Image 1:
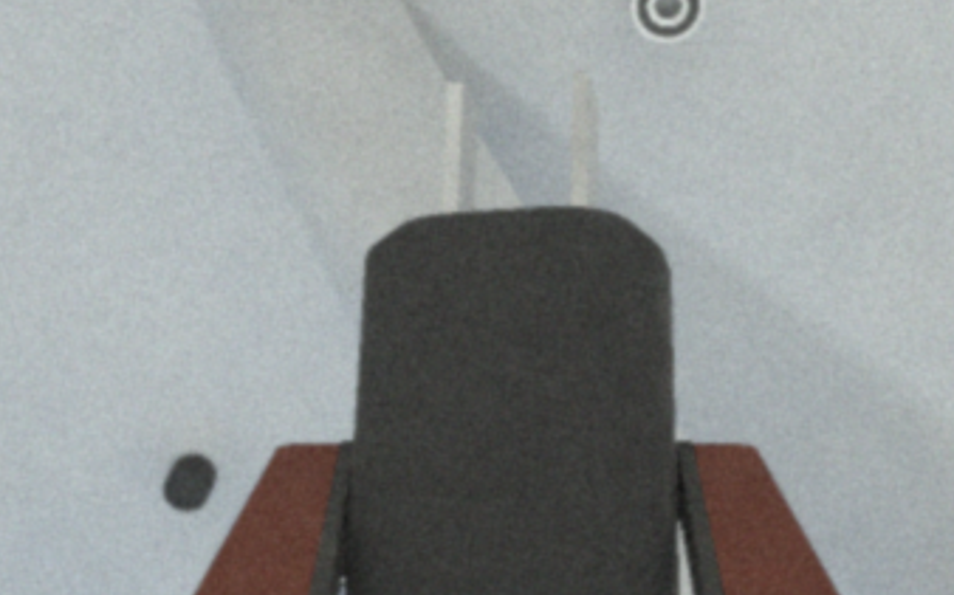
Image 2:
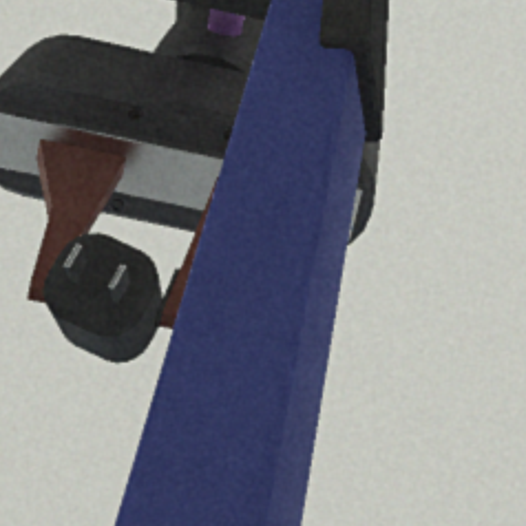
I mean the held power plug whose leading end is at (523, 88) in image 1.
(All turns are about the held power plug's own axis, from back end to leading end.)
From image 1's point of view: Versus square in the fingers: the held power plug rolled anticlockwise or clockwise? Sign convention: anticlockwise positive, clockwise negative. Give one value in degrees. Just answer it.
13.0

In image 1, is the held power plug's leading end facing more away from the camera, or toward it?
Away
